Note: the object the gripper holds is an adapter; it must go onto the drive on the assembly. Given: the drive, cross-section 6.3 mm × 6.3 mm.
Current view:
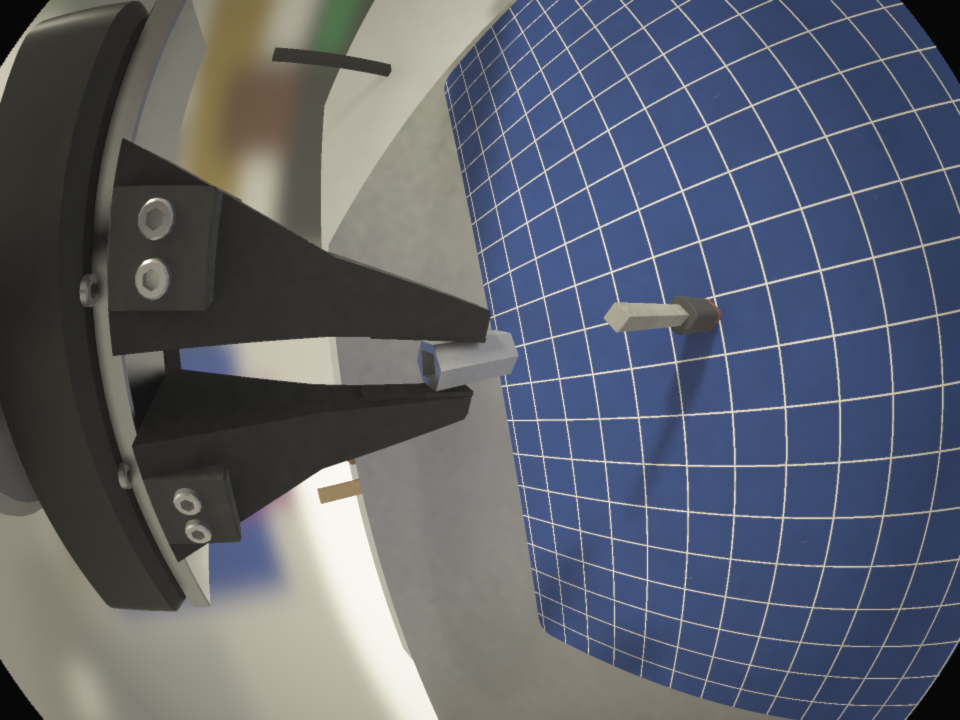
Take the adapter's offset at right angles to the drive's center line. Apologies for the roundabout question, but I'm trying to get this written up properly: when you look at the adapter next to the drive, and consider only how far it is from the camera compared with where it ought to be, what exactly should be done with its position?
Move it closer to the camera
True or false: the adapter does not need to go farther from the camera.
True
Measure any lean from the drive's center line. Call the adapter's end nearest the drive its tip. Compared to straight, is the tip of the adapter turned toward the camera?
Yes
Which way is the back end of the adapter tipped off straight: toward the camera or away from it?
The back end is tipped away from the camera.
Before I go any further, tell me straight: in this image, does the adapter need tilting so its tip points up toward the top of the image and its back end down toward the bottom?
No
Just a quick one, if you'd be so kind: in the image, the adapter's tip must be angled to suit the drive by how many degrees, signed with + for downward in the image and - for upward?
+3°
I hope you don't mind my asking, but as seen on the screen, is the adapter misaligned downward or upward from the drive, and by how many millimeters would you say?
Downward, 6 mm
